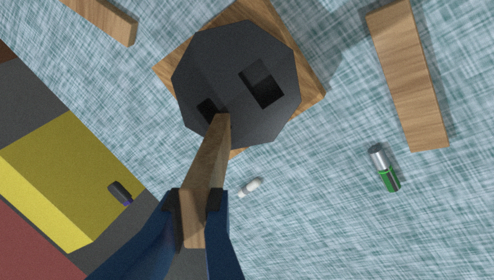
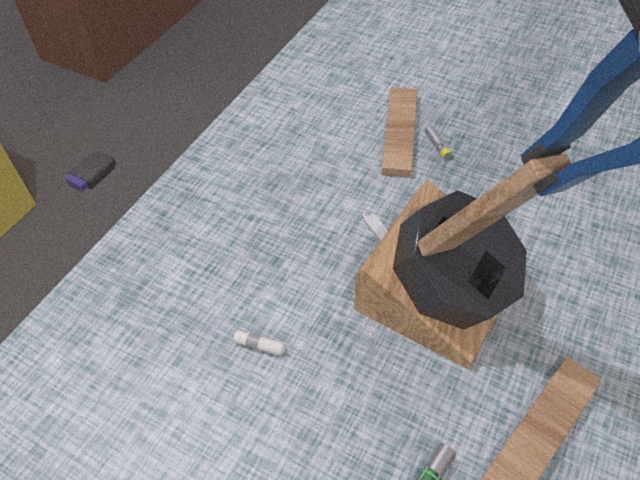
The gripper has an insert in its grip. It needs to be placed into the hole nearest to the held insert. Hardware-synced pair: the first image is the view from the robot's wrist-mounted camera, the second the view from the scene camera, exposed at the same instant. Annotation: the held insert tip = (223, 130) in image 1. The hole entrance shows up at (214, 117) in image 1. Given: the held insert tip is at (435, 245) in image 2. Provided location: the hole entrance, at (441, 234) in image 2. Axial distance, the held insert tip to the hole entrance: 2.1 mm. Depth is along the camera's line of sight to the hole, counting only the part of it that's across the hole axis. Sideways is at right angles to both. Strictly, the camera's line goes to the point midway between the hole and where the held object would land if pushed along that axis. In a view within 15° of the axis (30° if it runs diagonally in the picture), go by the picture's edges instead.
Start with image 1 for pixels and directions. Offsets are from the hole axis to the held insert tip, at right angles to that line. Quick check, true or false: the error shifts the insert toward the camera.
False
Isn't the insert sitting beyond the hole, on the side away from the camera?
Yes
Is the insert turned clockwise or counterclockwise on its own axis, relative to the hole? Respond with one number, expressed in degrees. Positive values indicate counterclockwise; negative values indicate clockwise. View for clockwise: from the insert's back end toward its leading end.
-34
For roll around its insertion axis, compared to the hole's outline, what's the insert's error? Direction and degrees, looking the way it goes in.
Clockwise 34°
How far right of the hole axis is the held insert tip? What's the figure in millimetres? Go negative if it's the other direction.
10.9
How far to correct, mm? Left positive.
10.9 mm
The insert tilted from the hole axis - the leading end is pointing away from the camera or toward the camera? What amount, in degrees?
0 degrees
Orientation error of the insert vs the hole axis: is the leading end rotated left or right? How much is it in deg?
0 degrees
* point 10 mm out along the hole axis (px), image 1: (212, 120)
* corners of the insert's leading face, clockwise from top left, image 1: (215, 113), (229, 113), (230, 147), (217, 147)
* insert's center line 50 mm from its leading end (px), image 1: (216, 153)
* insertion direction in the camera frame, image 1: [0.02, -0.33, 0.94]
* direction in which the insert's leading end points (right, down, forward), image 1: [0.03, -0.33, 0.94]
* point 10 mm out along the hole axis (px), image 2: (448, 229)
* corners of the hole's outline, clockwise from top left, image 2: (444, 215), (457, 227), (439, 254), (425, 242)
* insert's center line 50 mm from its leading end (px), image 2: (473, 219)
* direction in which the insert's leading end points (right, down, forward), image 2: [-0.37, 0.36, 0.86]
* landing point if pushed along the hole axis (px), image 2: (433, 246)
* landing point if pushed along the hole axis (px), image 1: (223, 130)
